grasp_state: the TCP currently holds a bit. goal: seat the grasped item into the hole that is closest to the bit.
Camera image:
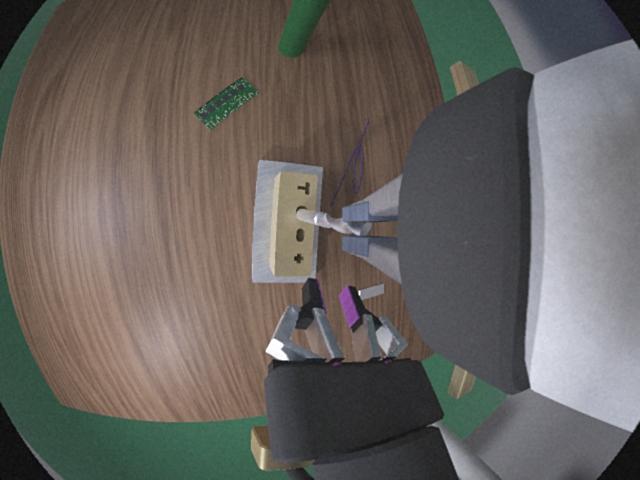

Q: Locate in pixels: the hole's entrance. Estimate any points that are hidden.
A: [301, 211]

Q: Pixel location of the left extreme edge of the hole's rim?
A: [295, 211]

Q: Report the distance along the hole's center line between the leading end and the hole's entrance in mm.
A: Hard to tell from nearly end-on: probably 0 to 10 mm. A side view would help.

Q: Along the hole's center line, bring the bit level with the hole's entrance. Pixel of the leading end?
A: [301, 214]

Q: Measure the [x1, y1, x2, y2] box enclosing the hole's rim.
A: [295, 205, 307, 217]

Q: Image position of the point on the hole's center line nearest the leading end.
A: [302, 211]

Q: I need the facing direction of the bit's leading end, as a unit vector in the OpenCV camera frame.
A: [-0.43, -0.16, 0.89]

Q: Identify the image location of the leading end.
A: [301, 214]

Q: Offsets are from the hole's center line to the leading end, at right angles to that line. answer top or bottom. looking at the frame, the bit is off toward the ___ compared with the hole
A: bottom

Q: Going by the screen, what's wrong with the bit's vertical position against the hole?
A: It's low

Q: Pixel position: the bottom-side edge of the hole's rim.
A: [301, 217]

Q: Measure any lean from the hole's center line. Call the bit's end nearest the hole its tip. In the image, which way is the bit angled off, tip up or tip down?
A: Tip up

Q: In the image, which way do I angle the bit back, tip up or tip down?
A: Tip down

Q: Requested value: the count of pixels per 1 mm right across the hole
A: 0.9

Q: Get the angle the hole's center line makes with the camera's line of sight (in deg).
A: 14.3

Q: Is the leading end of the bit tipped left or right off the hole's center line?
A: left

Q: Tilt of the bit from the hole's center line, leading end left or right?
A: left
